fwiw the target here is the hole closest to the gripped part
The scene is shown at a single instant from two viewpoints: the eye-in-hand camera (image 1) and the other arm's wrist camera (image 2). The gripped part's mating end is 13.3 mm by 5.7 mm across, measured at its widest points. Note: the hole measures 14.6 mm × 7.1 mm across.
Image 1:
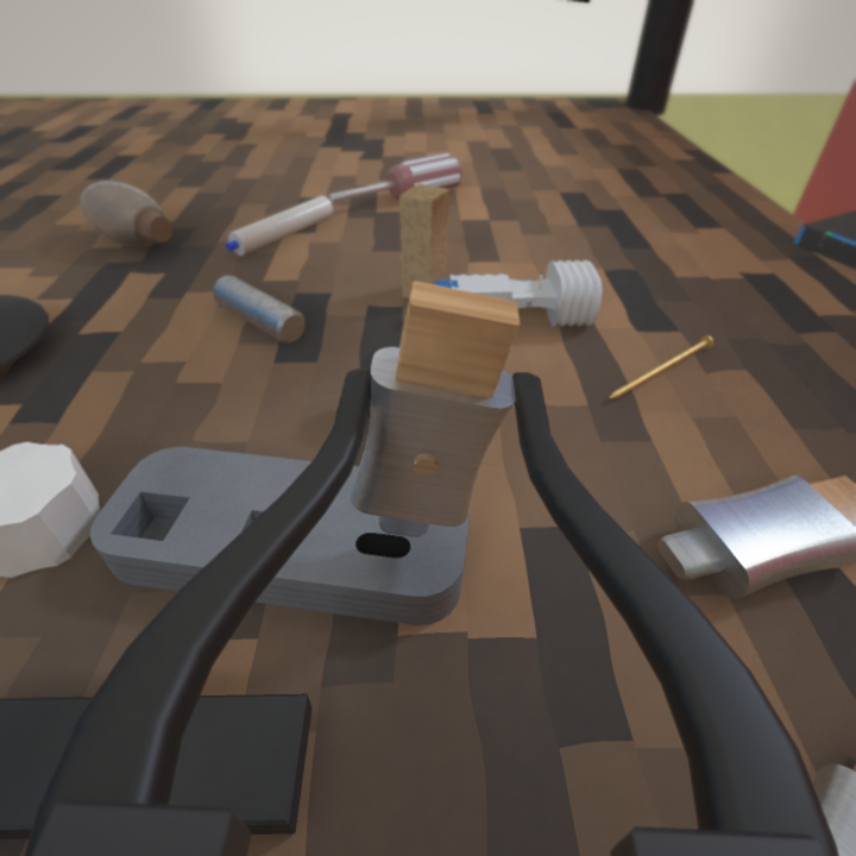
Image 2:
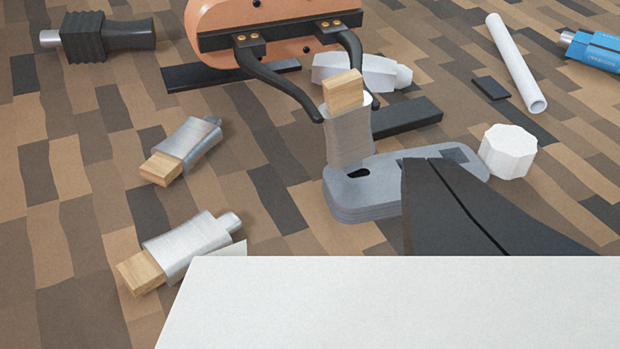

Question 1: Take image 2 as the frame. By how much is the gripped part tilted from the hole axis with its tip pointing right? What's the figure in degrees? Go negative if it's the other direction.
10
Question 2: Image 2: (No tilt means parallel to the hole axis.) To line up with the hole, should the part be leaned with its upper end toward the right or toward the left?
Its upper end should be leaned toward the right.
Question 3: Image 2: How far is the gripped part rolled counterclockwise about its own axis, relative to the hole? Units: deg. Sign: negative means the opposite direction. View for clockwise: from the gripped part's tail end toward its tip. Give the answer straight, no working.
6
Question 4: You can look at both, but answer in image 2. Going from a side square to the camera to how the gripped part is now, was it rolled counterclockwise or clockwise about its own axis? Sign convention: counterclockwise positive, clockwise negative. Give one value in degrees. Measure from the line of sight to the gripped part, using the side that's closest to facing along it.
21
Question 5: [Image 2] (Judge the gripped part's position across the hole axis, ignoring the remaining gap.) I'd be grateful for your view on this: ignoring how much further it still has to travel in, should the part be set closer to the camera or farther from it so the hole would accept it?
farther
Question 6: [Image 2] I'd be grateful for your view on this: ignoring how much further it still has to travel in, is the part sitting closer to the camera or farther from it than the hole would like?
closer
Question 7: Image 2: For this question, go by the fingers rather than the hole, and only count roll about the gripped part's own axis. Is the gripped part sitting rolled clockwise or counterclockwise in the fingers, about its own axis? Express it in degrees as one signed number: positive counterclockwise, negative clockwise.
0
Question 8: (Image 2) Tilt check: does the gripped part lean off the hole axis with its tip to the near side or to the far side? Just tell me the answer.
Far side
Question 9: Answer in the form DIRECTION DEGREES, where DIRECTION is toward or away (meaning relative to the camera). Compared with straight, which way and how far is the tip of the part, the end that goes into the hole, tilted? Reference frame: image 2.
away 6
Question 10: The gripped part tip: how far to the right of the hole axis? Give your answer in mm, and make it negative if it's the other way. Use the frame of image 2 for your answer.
-4
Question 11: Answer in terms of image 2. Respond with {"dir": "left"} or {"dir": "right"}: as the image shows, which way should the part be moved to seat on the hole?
{"dir": "right"}
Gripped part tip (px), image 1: [402, 527]
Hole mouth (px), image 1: [383, 545]
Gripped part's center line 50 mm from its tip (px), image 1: [445, 373]
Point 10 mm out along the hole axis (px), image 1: [381, 521]
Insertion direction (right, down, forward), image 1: [0.00, 0.74, 0.67]
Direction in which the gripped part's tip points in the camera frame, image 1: [-0.20, 0.71, 0.67]
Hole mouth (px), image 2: [358, 173]
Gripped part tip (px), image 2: [352, 168]
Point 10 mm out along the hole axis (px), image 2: [360, 160]
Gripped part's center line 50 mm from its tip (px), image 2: [344, 102]
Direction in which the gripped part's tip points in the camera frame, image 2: [0.14, 0.67, 0.73]
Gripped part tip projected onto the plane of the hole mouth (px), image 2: [351, 176]
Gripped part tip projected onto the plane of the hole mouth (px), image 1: [403, 542]
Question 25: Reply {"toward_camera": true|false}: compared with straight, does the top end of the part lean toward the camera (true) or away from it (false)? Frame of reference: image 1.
{"toward_camera": true}
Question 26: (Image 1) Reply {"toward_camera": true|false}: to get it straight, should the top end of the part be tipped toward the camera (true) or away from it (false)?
{"toward_camera": false}
